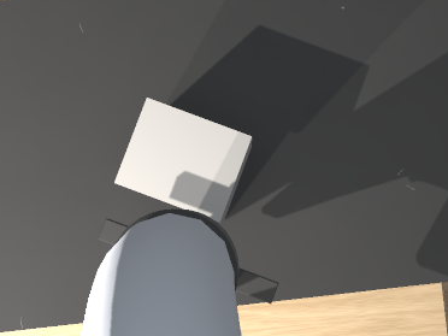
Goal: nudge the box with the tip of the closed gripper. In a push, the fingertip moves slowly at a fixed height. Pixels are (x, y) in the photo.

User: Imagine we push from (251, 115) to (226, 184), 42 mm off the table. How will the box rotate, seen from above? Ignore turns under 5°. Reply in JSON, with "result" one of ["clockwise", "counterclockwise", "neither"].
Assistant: {"result": "clockwise"}
